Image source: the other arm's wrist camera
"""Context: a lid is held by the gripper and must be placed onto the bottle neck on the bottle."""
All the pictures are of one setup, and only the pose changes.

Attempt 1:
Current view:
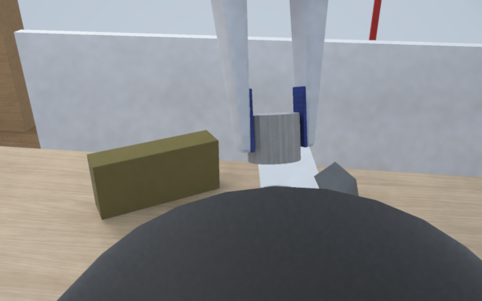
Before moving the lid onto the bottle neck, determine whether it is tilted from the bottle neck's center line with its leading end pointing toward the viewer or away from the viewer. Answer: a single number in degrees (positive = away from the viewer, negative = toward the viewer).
0
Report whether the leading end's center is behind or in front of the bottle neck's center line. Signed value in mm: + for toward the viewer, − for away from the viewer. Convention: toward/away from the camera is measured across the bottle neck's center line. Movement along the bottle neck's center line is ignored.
0
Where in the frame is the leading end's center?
(274, 160)
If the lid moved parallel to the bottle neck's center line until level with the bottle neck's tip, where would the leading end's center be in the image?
(275, 189)
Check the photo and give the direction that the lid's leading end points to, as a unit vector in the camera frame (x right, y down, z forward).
[0.05, 0.99, 0.12]

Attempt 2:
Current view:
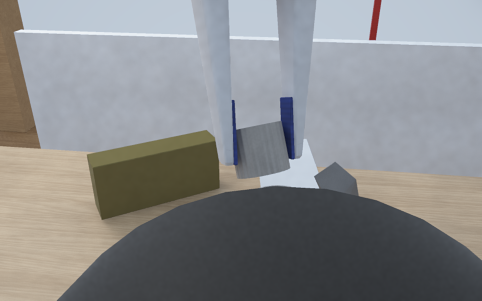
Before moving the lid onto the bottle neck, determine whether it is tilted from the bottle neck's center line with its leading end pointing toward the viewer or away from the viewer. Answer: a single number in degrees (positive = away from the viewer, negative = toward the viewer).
-4
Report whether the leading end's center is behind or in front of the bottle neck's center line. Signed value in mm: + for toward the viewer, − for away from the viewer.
5
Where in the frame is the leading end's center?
(263, 172)
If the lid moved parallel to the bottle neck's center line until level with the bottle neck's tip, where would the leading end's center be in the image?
(264, 192)
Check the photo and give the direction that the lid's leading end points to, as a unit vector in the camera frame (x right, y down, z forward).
[0.20, 0.98, 0.04]

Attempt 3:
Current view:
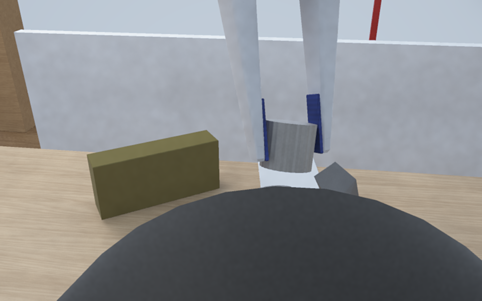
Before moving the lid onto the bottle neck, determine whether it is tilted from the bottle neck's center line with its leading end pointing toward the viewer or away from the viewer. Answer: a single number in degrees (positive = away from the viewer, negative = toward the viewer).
0
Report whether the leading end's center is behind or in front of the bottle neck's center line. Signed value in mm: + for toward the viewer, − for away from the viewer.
-2
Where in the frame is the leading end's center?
(285, 167)
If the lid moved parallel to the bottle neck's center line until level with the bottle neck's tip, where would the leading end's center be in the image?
(285, 187)
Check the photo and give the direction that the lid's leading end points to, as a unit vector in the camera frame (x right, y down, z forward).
[-0.10, 0.99, 0.14]

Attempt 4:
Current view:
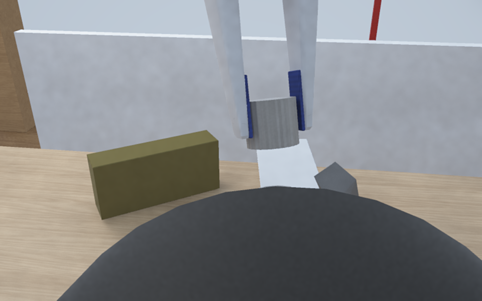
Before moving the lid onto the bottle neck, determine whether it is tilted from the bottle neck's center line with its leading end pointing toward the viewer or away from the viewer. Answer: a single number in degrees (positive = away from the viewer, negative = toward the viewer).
2
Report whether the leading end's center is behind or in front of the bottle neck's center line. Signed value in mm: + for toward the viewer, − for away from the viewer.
-2
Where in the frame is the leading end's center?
(273, 145)
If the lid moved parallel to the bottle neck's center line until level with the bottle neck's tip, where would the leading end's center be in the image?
(274, 188)
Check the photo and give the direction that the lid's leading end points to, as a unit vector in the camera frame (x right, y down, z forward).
[0.10, 0.98, 0.15]

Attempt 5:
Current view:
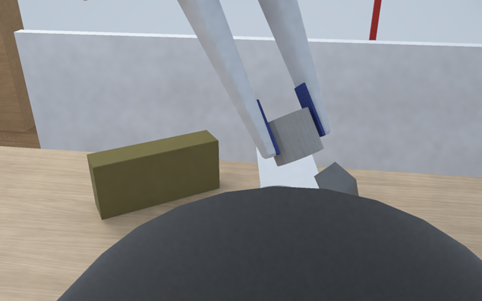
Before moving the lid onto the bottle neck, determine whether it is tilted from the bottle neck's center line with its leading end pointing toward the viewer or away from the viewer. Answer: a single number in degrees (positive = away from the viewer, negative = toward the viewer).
-5
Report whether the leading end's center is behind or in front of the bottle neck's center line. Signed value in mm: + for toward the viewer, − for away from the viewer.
-11
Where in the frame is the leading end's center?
(300, 157)
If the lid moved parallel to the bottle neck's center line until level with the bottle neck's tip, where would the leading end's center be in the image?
(301, 182)
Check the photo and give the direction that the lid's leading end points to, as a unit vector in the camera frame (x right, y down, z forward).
[0.37, 0.93, 0.00]

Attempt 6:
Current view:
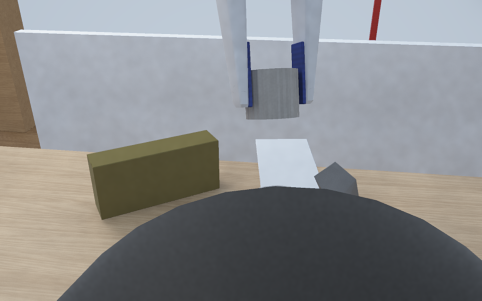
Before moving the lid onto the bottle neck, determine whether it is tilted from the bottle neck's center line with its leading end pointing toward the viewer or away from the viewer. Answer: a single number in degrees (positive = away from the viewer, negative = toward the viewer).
0
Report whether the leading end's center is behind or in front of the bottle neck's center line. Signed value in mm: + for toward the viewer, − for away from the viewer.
0
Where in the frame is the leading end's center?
(272, 117)
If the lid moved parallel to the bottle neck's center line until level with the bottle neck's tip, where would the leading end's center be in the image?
(275, 189)
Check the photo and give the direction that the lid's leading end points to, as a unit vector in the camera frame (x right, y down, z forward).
[0.05, 0.99, 0.12]

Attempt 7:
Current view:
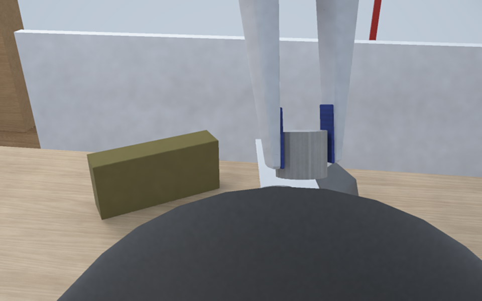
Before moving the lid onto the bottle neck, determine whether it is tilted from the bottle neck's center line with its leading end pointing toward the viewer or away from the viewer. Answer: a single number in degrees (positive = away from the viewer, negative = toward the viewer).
-2
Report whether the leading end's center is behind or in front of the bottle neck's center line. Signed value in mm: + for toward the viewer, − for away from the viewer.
-5
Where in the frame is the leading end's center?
(301, 175)
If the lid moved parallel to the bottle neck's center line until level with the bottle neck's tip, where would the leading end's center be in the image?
(301, 185)
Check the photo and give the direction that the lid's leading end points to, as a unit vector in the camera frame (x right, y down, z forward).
[0.02, 1.00, 0.08]

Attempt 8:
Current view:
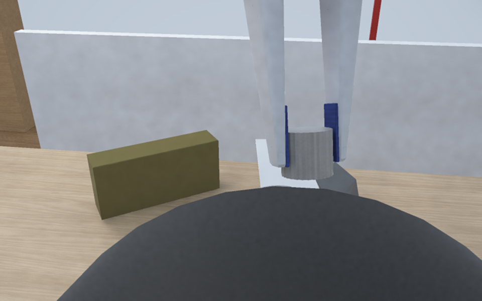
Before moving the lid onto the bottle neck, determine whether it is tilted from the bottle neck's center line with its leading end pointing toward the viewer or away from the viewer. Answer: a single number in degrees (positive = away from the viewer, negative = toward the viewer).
2
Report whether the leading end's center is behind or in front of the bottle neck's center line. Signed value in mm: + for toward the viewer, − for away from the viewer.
-5
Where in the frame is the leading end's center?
(307, 174)
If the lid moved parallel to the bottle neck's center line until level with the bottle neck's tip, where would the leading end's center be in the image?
(307, 185)
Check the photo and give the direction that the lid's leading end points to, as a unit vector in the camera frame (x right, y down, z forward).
[0.05, 0.99, 0.16]
